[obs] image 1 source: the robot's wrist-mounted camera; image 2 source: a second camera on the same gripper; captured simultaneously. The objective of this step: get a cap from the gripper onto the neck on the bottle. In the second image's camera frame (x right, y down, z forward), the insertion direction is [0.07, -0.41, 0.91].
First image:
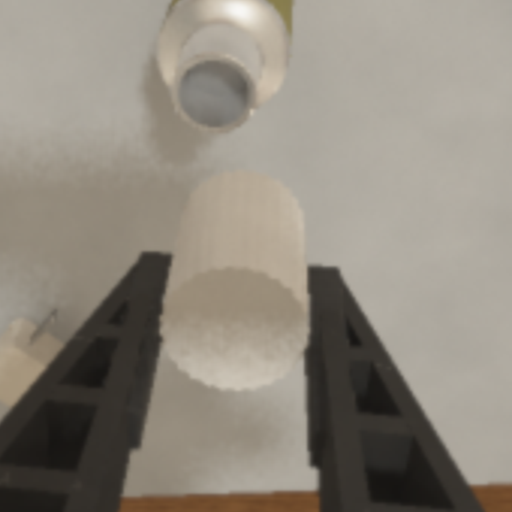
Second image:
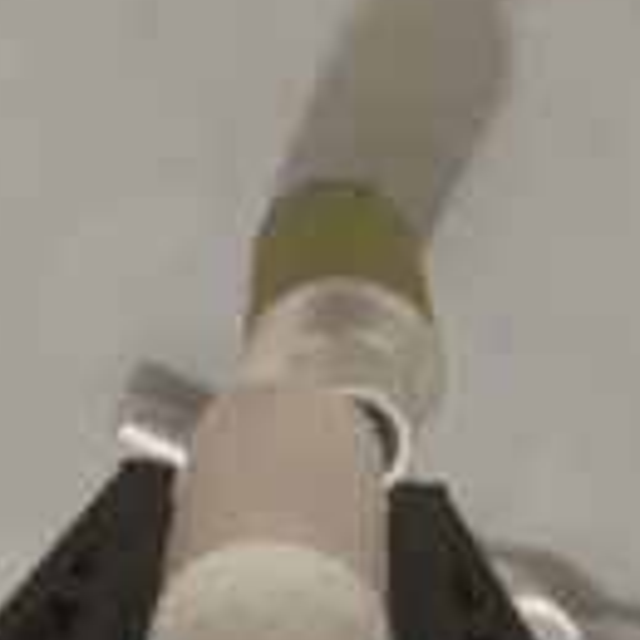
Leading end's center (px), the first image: [242, 225]
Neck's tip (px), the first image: [213, 94]
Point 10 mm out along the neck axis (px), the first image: [208, 115]
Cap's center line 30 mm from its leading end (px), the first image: [234, 324]
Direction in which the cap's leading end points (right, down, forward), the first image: [0.10, -0.46, 0.88]
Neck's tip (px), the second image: [345, 445]
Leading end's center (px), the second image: [284, 463]
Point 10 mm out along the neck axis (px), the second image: [347, 480]
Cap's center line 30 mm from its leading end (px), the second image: [271, 630]
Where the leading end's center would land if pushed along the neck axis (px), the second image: [287, 360]
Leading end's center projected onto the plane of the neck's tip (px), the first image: [251, 149]

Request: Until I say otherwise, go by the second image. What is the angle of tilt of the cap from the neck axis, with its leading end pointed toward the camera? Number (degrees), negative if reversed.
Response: 3

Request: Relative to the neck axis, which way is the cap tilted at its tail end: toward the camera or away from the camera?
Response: Away

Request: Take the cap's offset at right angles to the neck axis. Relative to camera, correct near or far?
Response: Far

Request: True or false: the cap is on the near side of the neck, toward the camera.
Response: True

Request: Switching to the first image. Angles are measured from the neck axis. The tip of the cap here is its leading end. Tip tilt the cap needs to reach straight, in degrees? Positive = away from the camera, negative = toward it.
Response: -4°

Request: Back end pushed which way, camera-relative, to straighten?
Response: Away from the camera.
